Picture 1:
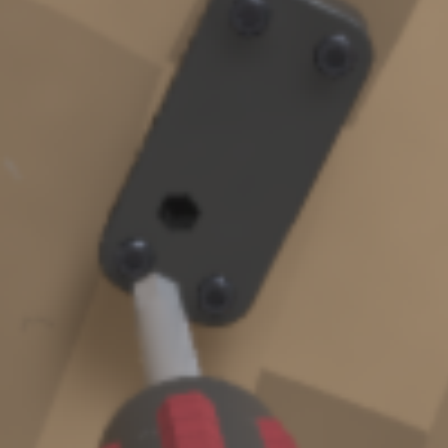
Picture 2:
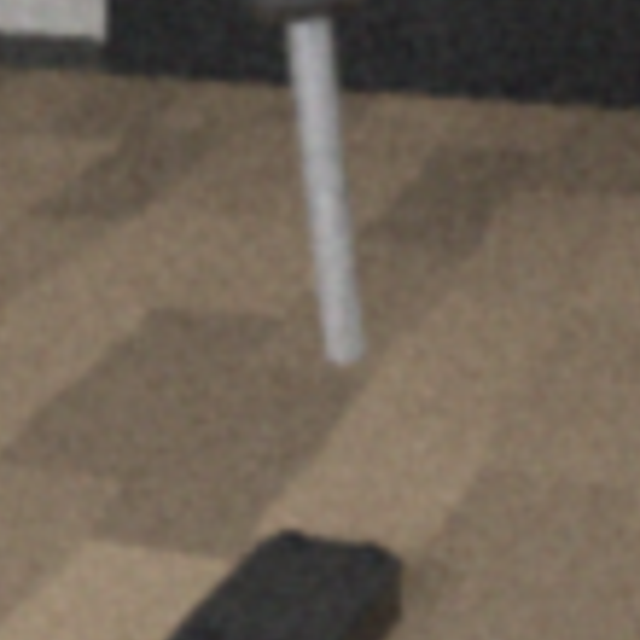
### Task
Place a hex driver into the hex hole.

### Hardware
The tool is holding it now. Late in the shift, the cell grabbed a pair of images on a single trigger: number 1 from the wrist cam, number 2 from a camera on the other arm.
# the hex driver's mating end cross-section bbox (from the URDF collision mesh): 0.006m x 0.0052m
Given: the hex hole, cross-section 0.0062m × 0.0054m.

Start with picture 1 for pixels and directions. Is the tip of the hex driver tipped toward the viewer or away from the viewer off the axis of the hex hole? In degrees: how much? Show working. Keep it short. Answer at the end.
Tip at (154,295)
30 mm back along its center line: (173,381)
If it were straight, that would be at (134,389)
The difference has a component of 15.3 px toward the viewer
At about 8.47 px/mm, that's 15.3 / 8.47 = 1.8 mm
Its rear end leans asin(1.8 / 30) = 3° that way, so its tip points away from the viewer
Final answer: Away, 3 deg

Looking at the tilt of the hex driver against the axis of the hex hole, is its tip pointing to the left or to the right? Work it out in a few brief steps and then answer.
Tip at (154,295)
30 mm back along its center line: (173,381)
If it were straight, that would be at (134,389)
The difference has a component of 36.9 px to the right
At about 9.22 px/mm, that's 36.9 / 9.22 = 4.0 mm
Its rear end leans asin(4.0 / 30) = 8° that way, so its tip points to the left
Final answer: Left

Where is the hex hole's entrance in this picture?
(178,212)

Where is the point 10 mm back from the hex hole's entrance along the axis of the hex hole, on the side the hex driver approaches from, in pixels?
(174,235)

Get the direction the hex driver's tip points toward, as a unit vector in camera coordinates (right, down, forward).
[-0.12, -0.36, 0.92]

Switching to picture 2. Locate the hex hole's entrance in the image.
(331,576)

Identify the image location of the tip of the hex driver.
(345,357)

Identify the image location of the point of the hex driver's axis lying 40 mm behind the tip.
(315,86)

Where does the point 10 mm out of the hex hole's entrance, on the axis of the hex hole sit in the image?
(334,515)

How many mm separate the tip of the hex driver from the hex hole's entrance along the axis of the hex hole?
35.0 mm

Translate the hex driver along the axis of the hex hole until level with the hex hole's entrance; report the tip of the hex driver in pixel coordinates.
(336,577)

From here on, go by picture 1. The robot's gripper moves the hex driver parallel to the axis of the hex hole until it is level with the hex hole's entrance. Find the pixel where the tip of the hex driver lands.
(173,210)
